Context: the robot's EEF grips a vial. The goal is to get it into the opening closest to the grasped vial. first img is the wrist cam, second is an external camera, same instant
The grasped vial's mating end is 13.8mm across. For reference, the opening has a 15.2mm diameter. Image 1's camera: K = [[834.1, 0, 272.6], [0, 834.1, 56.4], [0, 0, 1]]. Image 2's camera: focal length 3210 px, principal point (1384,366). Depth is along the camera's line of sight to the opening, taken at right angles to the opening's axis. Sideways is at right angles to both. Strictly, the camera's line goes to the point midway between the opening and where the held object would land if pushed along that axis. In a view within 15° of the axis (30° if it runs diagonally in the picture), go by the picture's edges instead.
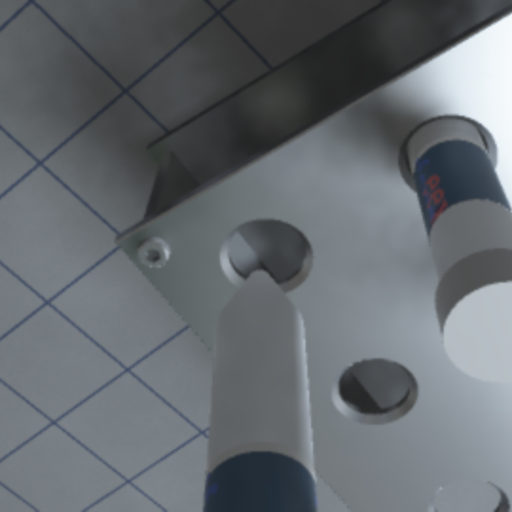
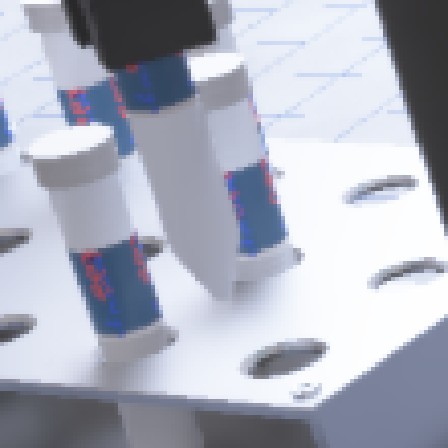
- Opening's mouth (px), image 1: (266,258)
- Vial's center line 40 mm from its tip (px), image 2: (164,110)
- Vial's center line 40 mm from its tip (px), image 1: (260,476)
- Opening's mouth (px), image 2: (284,358)
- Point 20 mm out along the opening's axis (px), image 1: (262,329)
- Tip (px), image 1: (259,278)
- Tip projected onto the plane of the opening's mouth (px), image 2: (246,371)
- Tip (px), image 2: (223,298)
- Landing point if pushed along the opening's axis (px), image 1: (263,223)
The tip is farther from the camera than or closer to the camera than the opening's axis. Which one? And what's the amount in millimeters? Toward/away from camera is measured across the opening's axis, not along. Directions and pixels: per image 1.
Closer, 7.9 mm
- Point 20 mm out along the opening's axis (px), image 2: (257,269)
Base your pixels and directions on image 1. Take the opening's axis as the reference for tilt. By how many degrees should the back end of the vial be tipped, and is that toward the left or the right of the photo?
3°, toward the left.
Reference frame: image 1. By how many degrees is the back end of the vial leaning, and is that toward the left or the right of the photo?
3°, toward the right.
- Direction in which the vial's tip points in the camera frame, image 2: [0.14, 0.90, 0.40]
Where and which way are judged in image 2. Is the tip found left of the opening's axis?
Yes
